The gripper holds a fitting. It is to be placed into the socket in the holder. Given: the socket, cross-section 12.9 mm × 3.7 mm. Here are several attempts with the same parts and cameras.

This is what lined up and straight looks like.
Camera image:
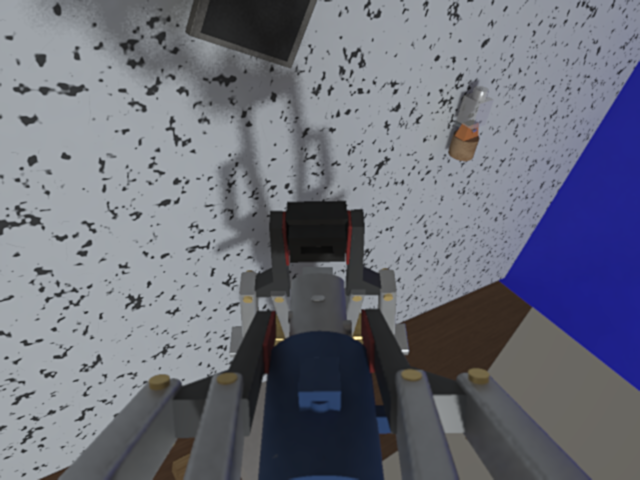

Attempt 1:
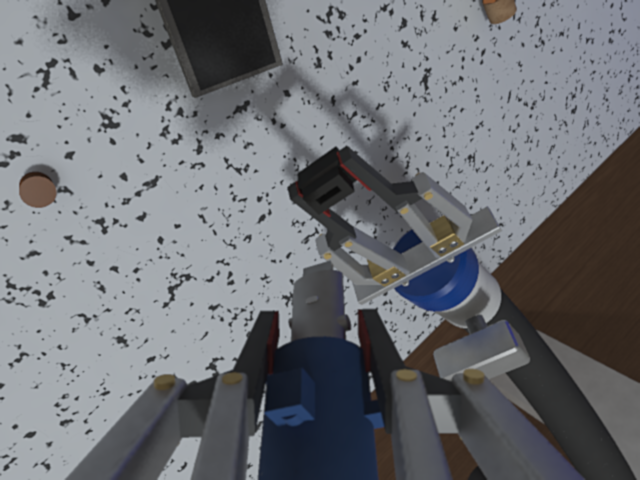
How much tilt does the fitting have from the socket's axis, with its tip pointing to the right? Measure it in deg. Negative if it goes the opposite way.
3

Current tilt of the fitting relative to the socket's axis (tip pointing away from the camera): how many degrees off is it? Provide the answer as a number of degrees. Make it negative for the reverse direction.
-2

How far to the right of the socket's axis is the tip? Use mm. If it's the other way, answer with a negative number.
-6.8

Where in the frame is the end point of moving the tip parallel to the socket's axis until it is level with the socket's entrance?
(312, 178)

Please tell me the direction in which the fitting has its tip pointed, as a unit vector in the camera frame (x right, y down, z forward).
[0.00, -0.69, 0.73]

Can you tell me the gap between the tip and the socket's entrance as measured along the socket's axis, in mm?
57.8

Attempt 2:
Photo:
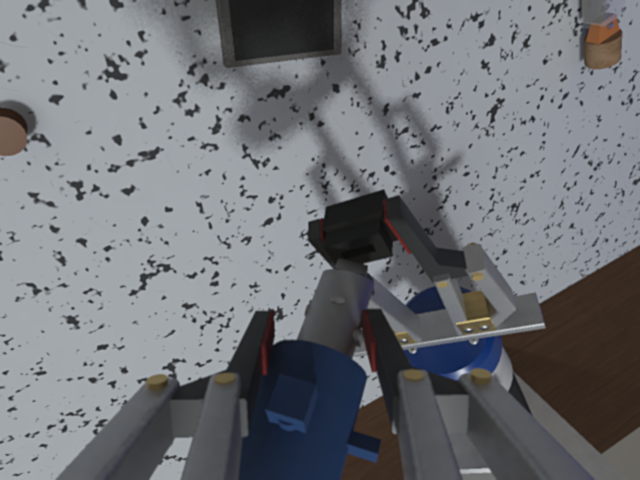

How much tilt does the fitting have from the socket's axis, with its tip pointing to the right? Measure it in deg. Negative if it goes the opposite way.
10

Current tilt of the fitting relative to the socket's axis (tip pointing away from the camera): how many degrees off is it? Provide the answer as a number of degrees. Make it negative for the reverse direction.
-6

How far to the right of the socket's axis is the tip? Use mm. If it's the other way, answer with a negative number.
-1.2

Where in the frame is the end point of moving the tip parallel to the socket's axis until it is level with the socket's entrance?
(354, 256)

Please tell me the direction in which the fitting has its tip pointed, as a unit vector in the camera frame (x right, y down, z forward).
[0.31, -0.73, 0.61]

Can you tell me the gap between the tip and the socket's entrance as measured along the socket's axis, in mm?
3.7

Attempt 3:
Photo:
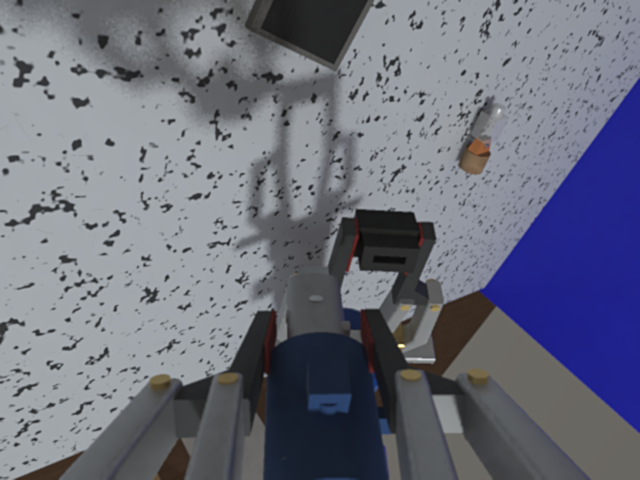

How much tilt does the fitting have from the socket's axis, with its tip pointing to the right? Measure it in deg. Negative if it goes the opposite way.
-1

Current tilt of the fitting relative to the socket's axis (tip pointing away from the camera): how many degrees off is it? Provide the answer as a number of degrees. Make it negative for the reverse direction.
-1

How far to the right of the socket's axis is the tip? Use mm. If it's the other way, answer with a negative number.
-29.5

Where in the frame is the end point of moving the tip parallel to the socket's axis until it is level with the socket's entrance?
(312, 254)

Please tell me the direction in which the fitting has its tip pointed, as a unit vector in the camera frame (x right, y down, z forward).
[-0.05, -0.64, 0.76]

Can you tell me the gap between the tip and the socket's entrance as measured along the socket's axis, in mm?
7.9

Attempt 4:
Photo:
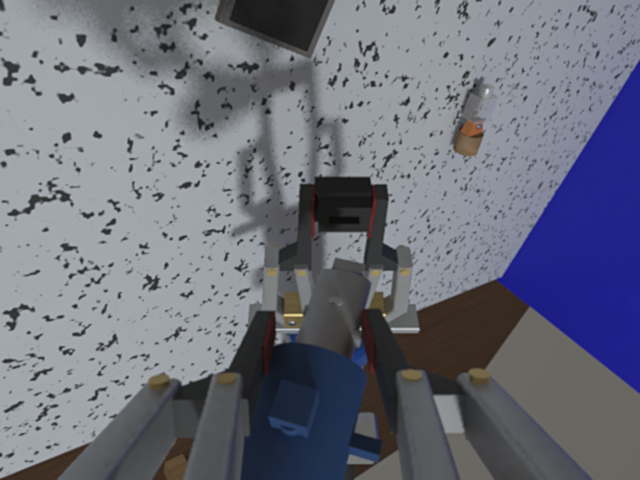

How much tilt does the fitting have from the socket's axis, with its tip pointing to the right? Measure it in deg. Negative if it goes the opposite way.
19

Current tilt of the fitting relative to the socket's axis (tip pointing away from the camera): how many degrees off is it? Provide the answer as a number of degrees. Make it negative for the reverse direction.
-11

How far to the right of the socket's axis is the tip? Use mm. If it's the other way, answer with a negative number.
0.7

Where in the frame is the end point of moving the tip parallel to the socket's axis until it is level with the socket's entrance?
(345, 214)

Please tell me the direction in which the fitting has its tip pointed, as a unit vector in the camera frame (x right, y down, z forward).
[0.28, -0.76, 0.59]

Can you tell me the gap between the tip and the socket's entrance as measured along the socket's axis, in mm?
30.0

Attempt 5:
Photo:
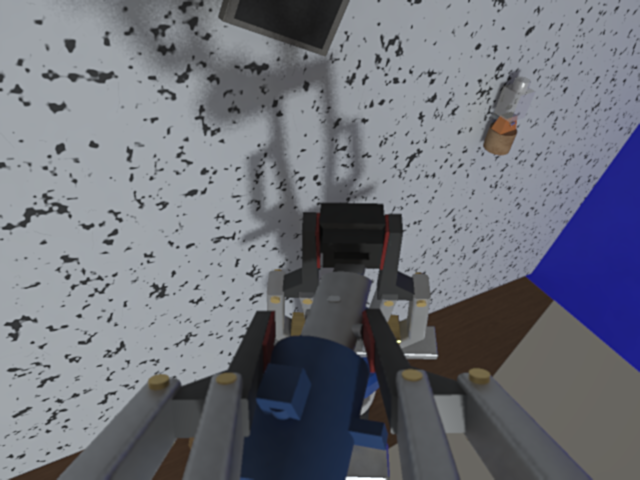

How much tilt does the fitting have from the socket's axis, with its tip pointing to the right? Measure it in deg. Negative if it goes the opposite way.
14

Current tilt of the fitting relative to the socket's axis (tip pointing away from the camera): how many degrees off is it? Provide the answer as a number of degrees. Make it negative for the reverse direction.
-3

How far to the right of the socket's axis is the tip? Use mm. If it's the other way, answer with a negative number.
-0.5

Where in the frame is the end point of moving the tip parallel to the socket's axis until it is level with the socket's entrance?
(350, 259)

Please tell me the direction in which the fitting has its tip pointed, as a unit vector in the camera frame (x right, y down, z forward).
[0.27, -0.69, 0.67]

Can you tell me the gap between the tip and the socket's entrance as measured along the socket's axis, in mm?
3.5
